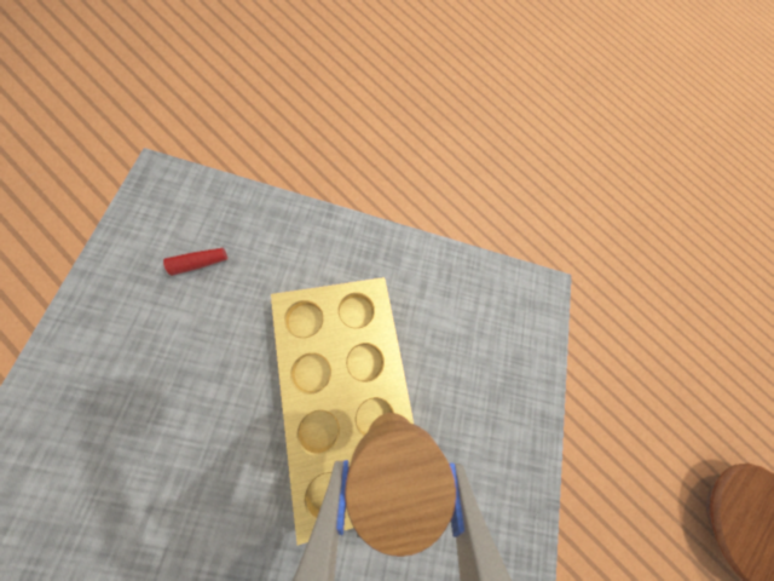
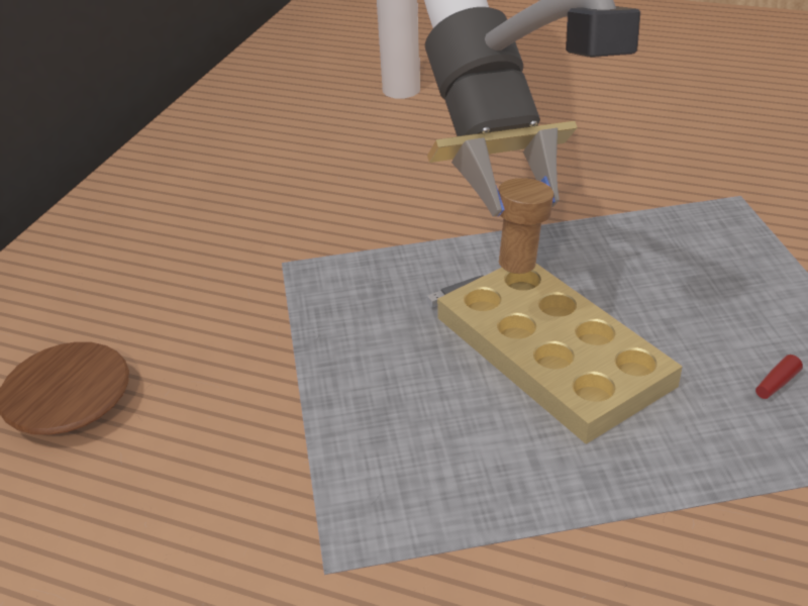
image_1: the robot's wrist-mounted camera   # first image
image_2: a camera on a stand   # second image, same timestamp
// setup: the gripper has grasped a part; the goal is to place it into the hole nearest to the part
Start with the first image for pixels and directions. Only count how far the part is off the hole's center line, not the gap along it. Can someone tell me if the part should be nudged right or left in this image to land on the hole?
It should be nudged left.
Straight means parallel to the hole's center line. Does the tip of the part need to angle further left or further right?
Further left
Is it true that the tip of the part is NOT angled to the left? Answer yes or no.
yes
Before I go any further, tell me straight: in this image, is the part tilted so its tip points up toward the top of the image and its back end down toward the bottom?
Yes
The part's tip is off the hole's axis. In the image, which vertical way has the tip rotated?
Up
